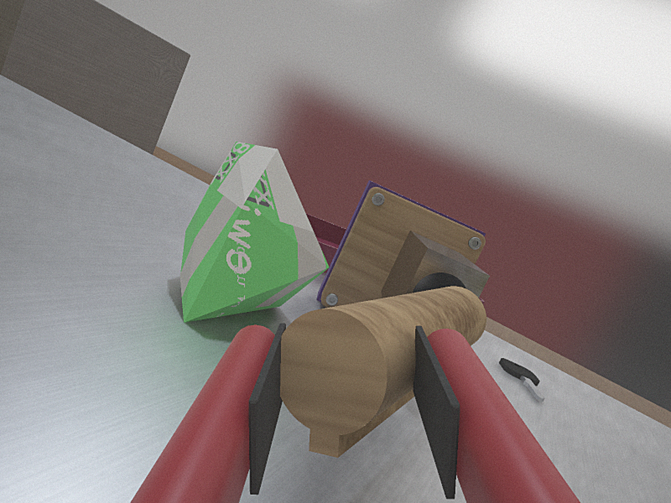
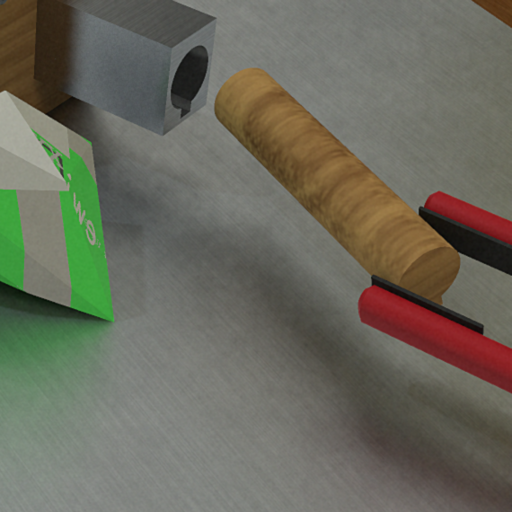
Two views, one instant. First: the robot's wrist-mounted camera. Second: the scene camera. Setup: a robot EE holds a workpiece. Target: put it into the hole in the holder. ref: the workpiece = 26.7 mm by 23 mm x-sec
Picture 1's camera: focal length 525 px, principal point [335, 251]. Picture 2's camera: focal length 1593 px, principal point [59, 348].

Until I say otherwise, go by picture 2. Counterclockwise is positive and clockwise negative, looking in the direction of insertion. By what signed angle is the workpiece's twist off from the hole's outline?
+23°

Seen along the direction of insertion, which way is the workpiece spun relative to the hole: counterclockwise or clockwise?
It's spun counterclockwise.

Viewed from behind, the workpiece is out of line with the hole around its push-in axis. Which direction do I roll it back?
Clockwise

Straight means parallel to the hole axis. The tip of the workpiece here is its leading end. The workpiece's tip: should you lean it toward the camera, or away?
toward

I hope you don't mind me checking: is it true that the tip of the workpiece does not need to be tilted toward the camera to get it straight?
No

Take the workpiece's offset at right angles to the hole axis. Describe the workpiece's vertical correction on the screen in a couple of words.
Move it down

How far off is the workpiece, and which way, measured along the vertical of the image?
0.8 mm toward the top

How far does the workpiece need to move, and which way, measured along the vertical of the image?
0.8 mm toward the bottom

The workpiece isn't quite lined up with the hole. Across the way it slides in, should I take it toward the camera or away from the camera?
toward

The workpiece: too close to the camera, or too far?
Too far

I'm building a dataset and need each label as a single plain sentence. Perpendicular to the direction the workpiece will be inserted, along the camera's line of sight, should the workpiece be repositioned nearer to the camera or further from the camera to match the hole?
It should be repositioned nearer to the camera.

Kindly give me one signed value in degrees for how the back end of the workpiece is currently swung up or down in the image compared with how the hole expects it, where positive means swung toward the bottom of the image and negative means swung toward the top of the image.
+15°

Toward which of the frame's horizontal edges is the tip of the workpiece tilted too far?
Toward the top edge

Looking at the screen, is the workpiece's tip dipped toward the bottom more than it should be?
No
